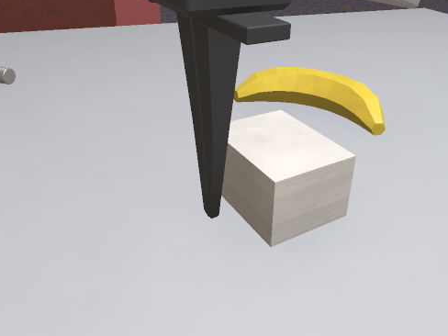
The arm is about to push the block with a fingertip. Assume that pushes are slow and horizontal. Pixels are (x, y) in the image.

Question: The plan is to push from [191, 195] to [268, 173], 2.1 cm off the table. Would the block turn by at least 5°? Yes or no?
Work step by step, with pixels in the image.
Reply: In the image, it goes mostly right.
The center of mass is at [276, 170].
The push's line passes through the center of mass.
Pushing right, through the center of mass, slides it with almost no turn.
Answer: No
